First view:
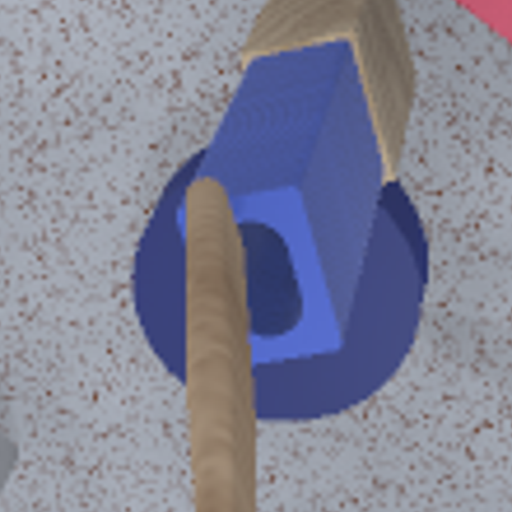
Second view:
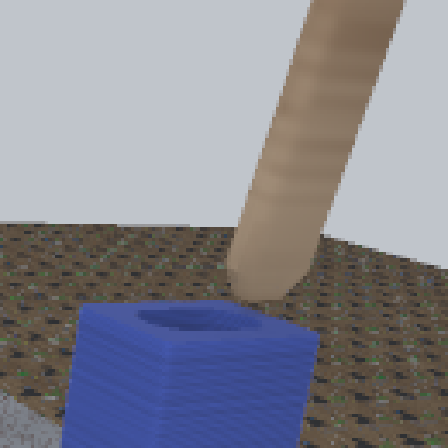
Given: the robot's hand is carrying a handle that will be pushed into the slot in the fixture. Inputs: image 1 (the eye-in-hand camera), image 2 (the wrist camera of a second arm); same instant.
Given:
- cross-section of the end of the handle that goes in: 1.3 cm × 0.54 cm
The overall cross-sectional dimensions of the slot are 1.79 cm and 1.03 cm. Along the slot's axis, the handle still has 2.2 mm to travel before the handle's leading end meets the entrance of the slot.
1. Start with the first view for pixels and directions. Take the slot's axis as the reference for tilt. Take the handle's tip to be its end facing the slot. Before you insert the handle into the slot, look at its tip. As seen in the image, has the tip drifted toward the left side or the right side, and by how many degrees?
The left side, 9 degrees
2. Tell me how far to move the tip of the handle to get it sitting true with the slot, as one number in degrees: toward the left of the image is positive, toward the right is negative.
-9°
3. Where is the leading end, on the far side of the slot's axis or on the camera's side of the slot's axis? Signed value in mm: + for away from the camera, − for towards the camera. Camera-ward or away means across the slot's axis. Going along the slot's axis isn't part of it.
-8.4
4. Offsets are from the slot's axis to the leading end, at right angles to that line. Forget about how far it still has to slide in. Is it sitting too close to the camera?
Yes
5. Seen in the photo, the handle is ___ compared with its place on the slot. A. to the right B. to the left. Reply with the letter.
B
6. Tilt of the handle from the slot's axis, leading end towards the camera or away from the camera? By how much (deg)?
6° away
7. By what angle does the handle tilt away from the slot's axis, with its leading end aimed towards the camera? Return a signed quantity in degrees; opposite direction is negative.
-6
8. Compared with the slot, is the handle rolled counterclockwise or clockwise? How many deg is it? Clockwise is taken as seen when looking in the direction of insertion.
2° counterclockwise
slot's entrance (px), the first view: x=259, y=280
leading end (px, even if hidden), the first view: x=214, y=211
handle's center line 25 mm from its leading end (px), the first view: x=216, y=284
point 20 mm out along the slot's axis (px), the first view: x=235, y=346
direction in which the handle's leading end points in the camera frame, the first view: [0.00, -0.31, 0.95]
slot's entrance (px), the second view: x=199, y=319
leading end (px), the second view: x=257, y=295
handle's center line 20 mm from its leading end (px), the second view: x=307, y=150
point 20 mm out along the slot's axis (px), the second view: x=227, y=160
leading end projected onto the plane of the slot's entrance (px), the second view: x=254, y=311
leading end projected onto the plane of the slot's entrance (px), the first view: x=217, y=204
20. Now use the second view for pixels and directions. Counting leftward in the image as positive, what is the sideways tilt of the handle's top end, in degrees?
-8°
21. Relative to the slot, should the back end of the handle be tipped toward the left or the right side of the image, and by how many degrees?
Toward the left side, 8 degrees
